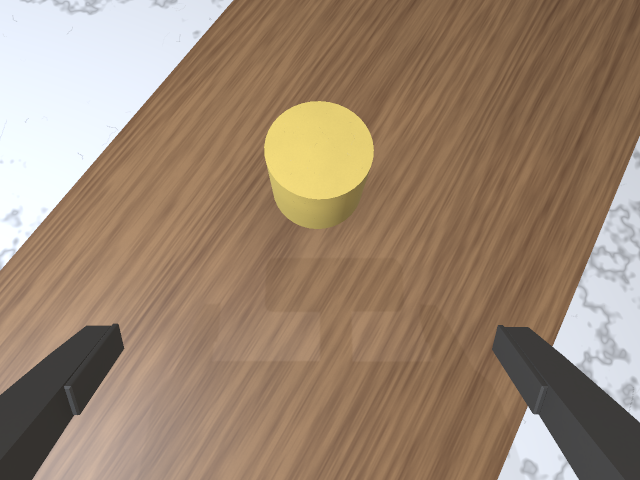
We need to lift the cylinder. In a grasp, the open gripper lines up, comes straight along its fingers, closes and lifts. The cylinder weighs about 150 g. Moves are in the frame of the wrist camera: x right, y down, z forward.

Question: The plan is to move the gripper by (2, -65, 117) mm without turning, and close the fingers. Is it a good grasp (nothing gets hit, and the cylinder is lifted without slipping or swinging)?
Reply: Yes

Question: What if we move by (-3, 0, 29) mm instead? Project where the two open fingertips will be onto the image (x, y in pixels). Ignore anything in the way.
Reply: (155, 315) and (451, 317)

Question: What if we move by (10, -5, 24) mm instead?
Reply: (185, 304) and (491, 305)

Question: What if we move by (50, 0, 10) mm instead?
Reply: (299, 328) and (639, 329)

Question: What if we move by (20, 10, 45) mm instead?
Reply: (228, 333) and (495, 334)

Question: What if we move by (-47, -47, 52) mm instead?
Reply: (73, 193) and (330, 196)

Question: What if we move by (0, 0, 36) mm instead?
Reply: (170, 312) and (452, 313)
